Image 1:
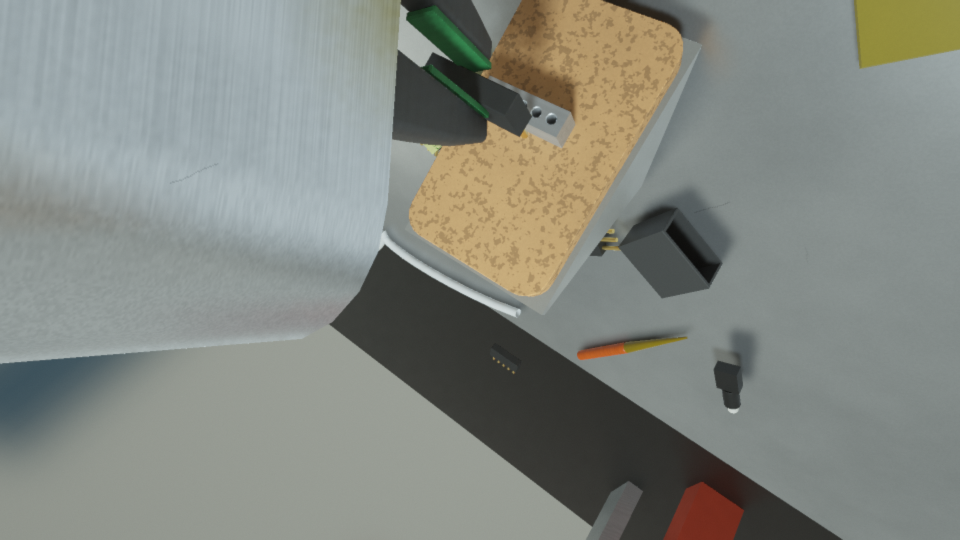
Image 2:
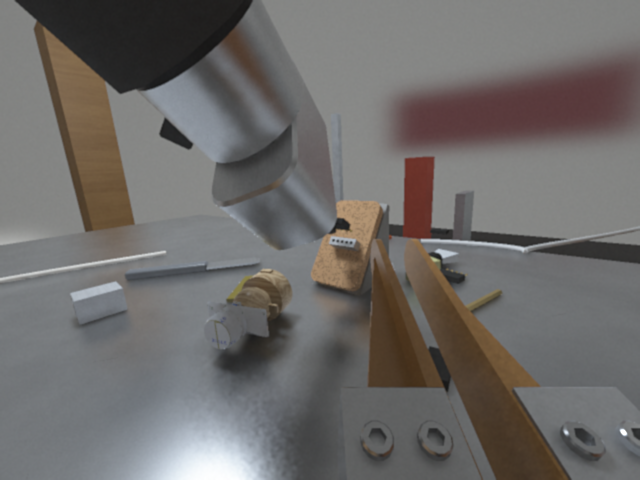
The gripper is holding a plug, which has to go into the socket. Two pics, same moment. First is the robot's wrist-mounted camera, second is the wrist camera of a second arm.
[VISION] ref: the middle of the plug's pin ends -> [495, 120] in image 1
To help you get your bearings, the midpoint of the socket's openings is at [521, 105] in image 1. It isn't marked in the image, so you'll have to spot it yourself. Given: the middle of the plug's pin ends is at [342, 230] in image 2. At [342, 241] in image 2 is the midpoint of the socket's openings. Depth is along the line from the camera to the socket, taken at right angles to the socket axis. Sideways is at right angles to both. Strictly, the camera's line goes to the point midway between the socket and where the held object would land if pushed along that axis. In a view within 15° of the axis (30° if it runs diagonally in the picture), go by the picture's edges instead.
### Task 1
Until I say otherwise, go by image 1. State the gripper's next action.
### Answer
Shift the plug 5.9 mm right and 6.5 mm up in the image. Then push it straight in.

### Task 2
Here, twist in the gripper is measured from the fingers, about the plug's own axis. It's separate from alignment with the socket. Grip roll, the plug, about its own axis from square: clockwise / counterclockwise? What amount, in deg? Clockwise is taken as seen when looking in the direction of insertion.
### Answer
29° clockwise

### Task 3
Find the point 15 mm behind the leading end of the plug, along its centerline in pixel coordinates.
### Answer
[478, 97]

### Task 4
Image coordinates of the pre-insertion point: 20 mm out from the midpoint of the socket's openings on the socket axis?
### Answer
[503, 74]

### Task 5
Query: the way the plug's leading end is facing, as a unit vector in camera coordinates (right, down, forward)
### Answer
[0.33, 0.10, 0.94]

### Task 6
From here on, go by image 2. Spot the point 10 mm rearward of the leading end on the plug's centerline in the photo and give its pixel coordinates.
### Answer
[337, 225]

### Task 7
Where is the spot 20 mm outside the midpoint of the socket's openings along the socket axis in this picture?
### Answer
[331, 232]

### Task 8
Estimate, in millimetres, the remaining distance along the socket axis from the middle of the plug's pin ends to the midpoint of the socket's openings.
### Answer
7.5 mm

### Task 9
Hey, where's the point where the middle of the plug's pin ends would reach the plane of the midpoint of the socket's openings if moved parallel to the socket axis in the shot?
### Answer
[346, 233]

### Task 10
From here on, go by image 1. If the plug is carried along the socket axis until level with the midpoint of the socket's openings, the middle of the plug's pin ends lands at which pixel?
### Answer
[502, 129]
